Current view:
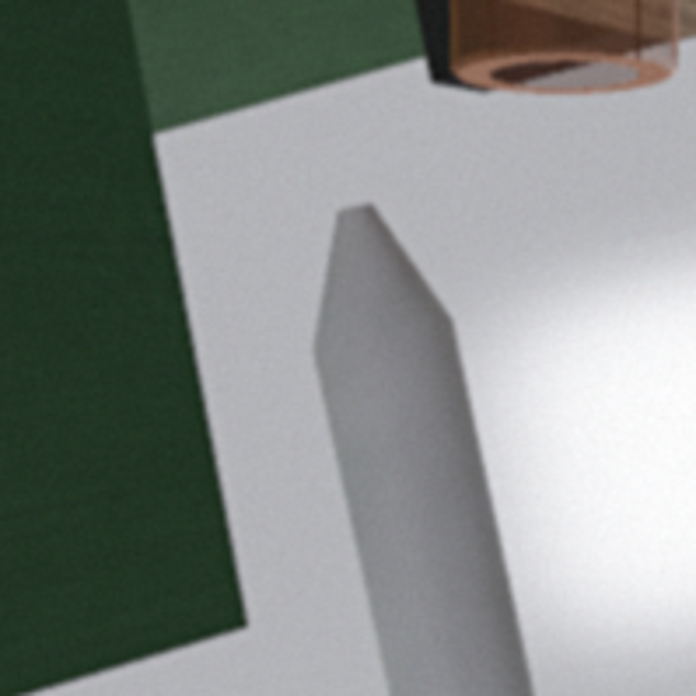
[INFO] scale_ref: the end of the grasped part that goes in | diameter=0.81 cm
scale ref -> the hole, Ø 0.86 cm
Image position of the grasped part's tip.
(355, 207)
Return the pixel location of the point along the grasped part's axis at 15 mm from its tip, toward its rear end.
(412, 468)
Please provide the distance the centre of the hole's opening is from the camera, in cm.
11.6 cm
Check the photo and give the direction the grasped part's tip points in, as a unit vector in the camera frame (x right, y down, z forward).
[-0.21, -0.98, -0.04]
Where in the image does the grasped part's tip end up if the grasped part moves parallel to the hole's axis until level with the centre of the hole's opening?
(354, 72)
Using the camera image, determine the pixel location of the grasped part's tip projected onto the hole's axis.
(565, 209)
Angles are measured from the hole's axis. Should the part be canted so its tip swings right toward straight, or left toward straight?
Right
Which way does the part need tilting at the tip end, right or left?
Right
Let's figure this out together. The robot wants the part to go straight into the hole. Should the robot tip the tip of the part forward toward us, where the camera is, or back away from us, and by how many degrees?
Back away from us, 3 degrees.
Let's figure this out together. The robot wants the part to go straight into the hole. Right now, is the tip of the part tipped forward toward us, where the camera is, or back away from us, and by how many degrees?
Forward toward us, 3 degrees.
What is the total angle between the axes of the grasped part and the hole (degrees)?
12
